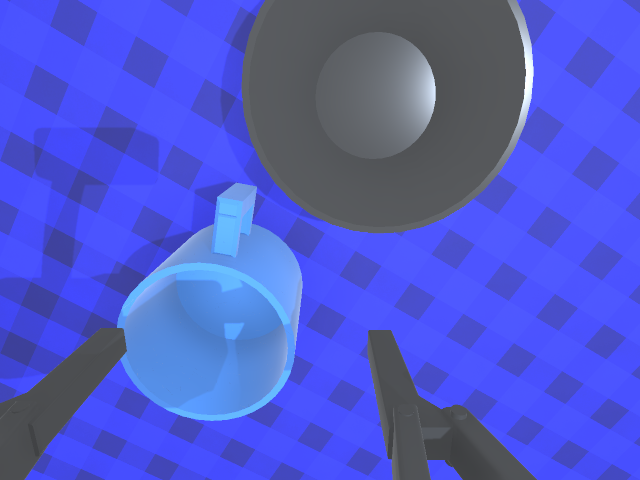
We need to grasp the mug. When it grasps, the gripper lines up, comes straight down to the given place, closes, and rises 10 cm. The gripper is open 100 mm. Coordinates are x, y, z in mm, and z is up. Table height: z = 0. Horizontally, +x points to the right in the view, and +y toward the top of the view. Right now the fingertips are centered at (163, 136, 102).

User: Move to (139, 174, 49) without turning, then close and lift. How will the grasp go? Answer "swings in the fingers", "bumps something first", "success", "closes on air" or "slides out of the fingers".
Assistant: success

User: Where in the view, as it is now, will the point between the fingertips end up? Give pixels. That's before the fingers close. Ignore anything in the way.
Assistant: (212, 219)

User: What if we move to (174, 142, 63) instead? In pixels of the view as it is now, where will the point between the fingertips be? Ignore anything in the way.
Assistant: (281, 290)

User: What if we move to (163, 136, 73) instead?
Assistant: (256, 310)
